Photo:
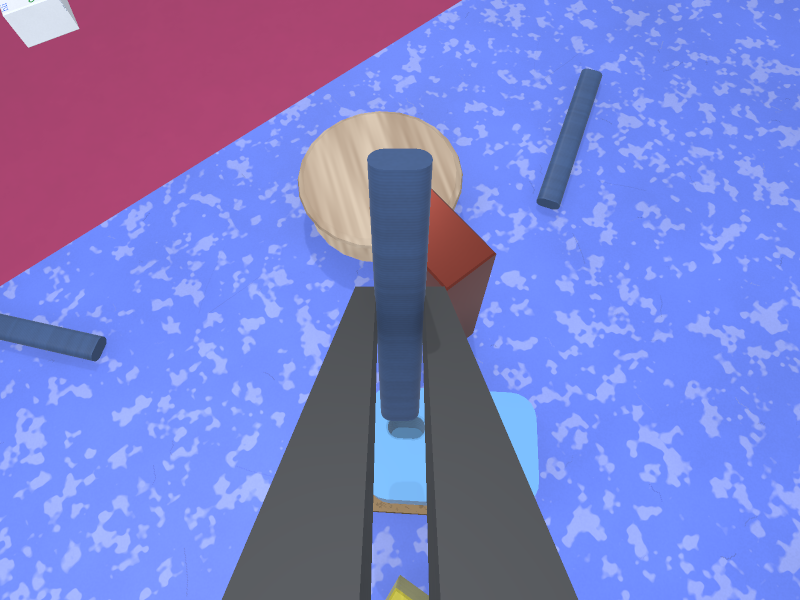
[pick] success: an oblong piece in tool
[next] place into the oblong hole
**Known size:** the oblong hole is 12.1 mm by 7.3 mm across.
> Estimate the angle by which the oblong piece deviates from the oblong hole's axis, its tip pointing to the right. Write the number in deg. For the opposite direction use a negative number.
-1
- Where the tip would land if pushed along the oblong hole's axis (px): (401, 426)
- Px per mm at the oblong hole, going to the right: 3.1

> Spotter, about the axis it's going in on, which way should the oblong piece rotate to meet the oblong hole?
Clockwise
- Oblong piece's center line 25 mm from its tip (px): (399, 361)

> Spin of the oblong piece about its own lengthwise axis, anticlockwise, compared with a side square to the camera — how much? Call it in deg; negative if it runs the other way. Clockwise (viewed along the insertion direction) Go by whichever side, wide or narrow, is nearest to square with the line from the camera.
0
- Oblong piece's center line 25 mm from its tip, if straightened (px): (397, 389)

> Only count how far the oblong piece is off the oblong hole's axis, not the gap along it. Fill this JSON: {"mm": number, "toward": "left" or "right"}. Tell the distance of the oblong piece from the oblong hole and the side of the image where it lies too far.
{"mm": 1.5, "toward": "left"}

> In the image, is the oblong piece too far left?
Yes
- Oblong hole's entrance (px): (406, 426)

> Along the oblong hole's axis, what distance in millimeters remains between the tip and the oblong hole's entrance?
Unclear from nearly end-on: probably 13 to 32 mm. A look from the side would settle it.
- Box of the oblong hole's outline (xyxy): [387, 415, 424, 438]
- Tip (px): (399, 411)

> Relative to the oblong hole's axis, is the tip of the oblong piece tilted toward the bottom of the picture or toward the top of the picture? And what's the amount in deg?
17 degrees down

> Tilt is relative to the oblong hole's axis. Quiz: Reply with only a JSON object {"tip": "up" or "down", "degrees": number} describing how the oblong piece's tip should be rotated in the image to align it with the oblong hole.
{"tip": "up", "degrees": 17}
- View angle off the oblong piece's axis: 29 degrees
